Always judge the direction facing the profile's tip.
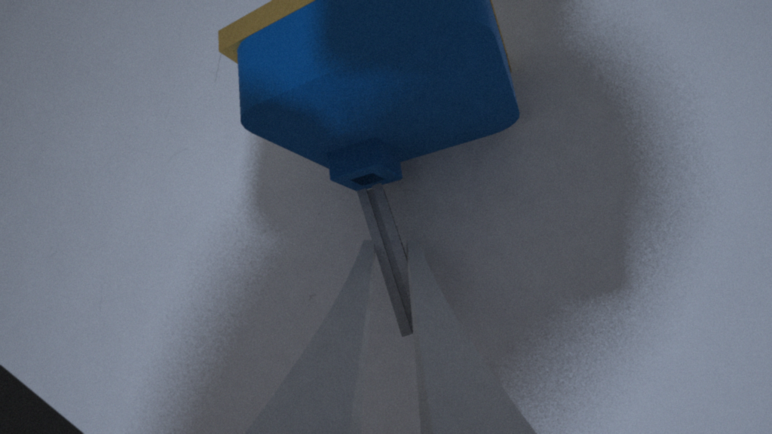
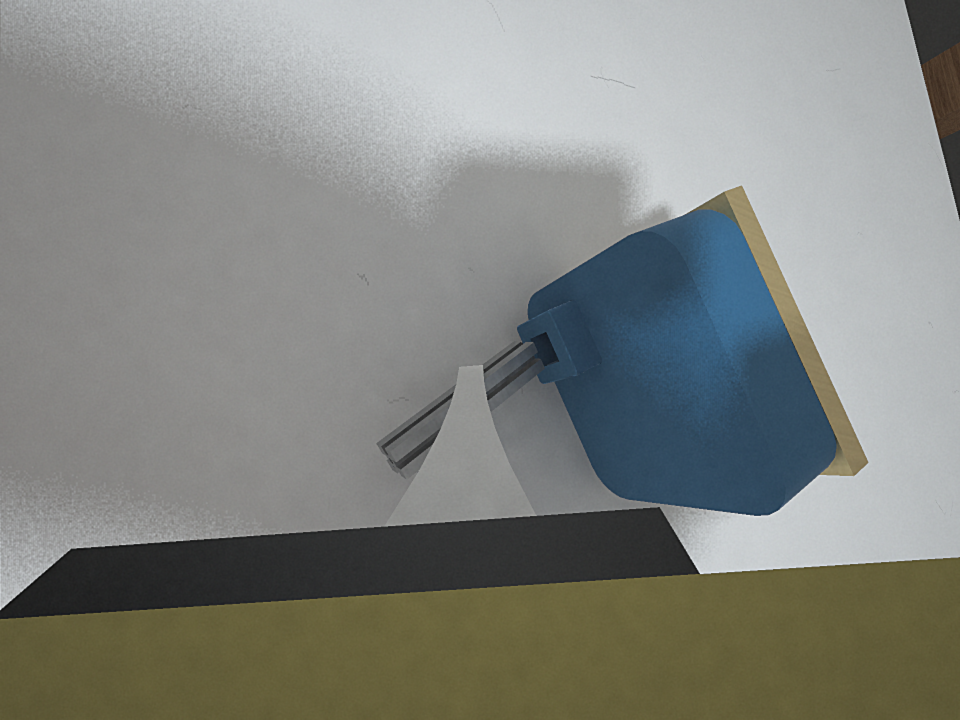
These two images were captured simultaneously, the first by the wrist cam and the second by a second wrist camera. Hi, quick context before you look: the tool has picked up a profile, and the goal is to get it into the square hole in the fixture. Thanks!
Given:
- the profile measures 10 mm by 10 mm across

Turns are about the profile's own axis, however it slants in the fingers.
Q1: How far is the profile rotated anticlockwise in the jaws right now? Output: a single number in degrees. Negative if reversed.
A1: -8
